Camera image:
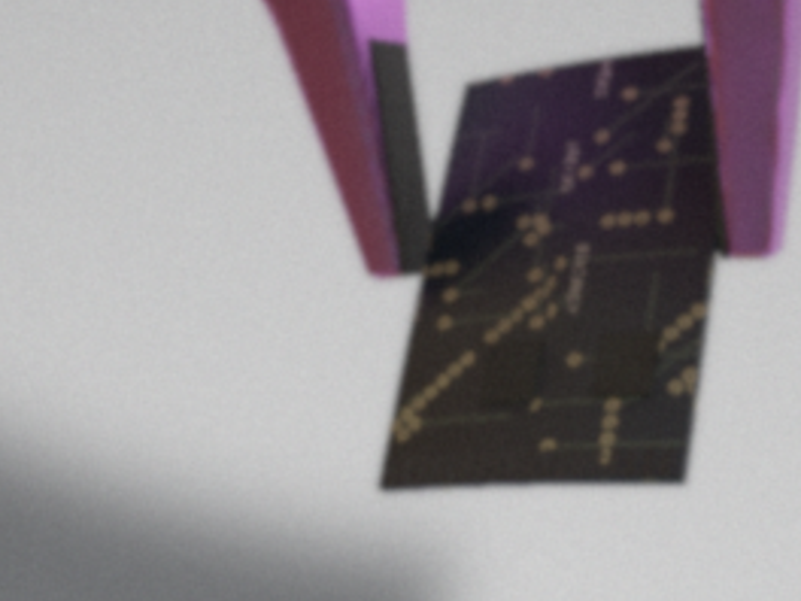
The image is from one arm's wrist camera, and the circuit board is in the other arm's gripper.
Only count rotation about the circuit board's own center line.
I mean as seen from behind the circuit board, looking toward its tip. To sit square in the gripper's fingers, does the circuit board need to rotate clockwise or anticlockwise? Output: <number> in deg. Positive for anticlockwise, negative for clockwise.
8

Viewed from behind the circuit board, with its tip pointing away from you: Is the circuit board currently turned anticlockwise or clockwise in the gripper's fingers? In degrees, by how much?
clockwise, 8°

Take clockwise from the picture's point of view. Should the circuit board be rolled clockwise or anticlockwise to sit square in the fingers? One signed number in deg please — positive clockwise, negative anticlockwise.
8

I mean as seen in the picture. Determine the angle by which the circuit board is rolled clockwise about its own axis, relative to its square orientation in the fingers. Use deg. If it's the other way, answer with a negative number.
-8

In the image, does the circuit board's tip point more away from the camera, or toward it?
toward
